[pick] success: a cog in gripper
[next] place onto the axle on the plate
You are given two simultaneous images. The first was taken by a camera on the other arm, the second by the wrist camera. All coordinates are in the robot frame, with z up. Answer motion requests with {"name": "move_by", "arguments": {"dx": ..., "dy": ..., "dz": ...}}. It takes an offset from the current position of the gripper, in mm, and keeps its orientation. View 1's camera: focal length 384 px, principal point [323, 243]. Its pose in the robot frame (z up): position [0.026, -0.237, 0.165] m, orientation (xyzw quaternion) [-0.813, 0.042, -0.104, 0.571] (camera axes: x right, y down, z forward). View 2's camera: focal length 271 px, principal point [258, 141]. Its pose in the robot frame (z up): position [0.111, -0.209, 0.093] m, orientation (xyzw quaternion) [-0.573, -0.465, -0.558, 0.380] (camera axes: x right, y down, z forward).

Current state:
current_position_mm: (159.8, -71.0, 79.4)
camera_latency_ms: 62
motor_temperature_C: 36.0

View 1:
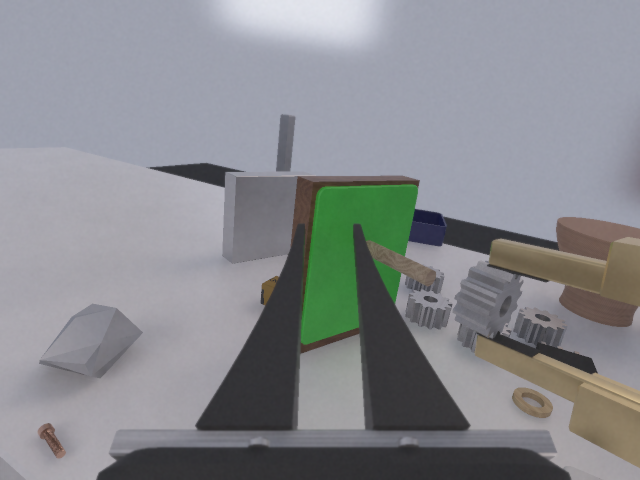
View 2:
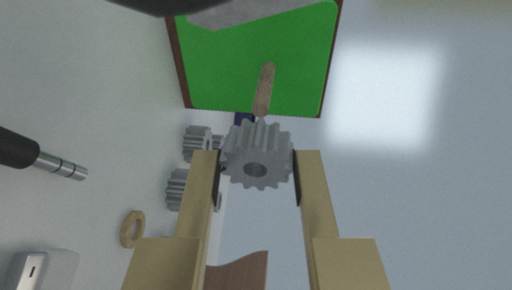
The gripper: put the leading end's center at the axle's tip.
{"name": "move_by", "arguments": {"dx": -14.0, "dy": 21.9, "dz": -2.7}}
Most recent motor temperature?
36.0 C
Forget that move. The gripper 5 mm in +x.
{"name": "move_by", "arguments": {"dx": 5.0, "dy": 0.0, "dz": 0.0}}
